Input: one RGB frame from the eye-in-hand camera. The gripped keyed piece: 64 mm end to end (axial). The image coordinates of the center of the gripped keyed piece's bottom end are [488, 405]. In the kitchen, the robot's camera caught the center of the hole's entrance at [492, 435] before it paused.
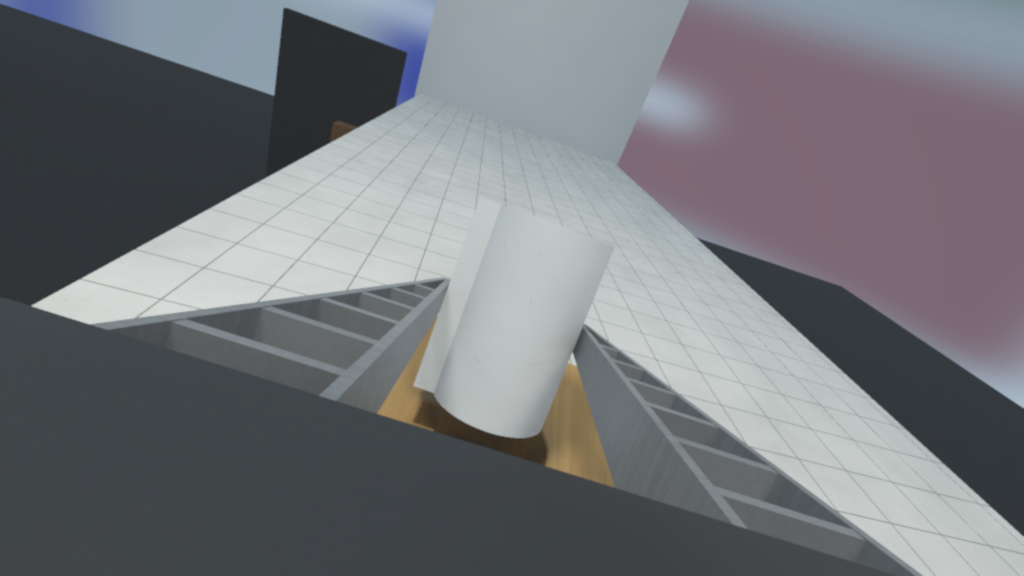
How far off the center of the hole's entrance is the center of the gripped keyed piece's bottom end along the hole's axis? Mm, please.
7.8 mm
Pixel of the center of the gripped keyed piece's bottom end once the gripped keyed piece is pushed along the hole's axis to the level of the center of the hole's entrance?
[481, 421]
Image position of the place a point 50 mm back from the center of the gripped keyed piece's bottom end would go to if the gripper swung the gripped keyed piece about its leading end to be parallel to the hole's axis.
[540, 277]
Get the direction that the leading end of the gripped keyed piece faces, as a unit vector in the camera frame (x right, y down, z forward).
[-0.35, 0.93, 0.14]
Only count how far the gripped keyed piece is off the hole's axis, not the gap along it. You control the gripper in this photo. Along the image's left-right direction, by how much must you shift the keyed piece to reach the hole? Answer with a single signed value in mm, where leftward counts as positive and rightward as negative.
-5.2 mm
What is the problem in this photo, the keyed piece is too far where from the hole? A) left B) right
A
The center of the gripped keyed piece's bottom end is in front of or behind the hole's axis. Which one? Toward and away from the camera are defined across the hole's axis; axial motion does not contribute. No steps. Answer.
Behind
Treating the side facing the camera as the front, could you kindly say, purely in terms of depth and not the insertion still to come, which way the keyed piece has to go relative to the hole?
Toward the front
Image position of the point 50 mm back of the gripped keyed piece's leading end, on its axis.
[541, 266]
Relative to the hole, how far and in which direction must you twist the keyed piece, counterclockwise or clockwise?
Twist it 1.9° clockwise.
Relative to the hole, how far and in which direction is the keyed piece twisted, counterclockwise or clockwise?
It's twisted 1.9° counterclockwise.
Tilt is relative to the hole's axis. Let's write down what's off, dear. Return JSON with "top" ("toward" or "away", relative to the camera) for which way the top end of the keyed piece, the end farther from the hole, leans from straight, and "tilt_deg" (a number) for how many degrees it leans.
{"top": "away", "tilt_deg": 16.8}
